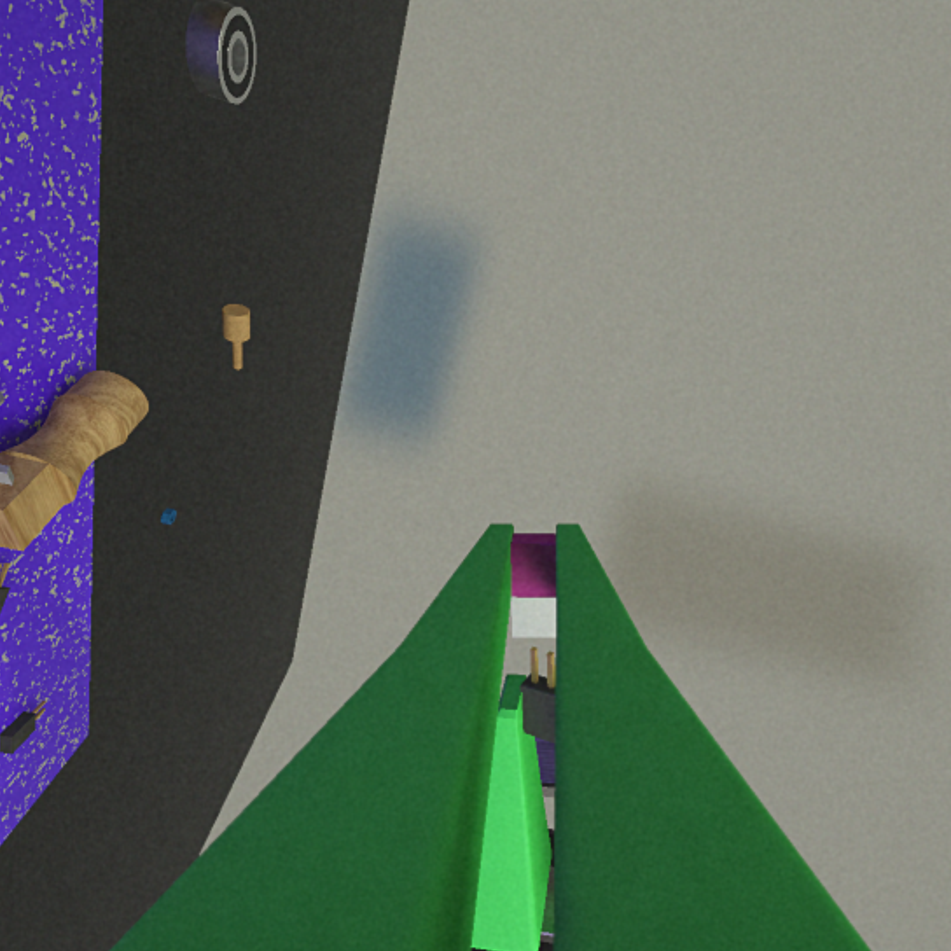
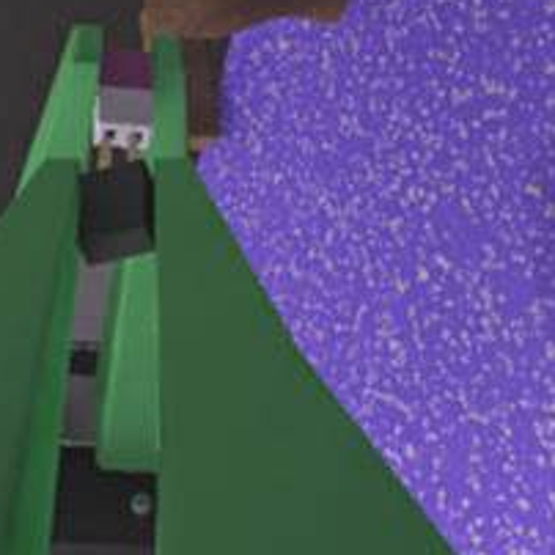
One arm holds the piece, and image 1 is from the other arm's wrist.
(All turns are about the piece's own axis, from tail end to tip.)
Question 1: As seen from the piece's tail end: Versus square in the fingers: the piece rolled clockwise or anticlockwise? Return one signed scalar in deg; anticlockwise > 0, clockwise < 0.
17

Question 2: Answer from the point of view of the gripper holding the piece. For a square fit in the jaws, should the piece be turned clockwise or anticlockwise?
clockwise
